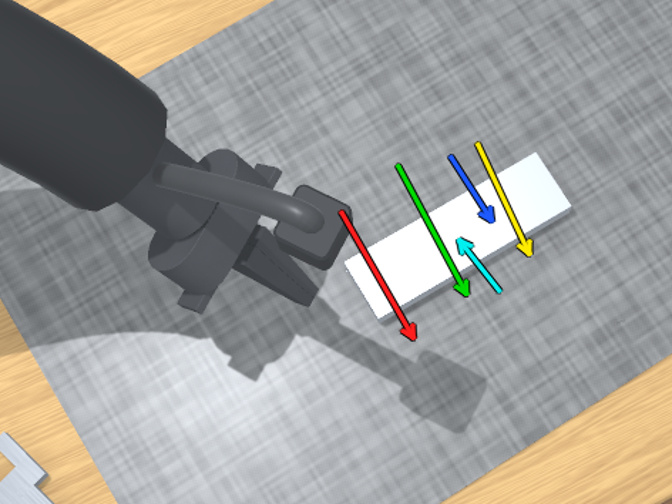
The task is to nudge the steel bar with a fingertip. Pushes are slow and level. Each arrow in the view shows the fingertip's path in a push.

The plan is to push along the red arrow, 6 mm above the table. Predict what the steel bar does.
It slides, and turns counterclockwise by about 40° (seen from above).
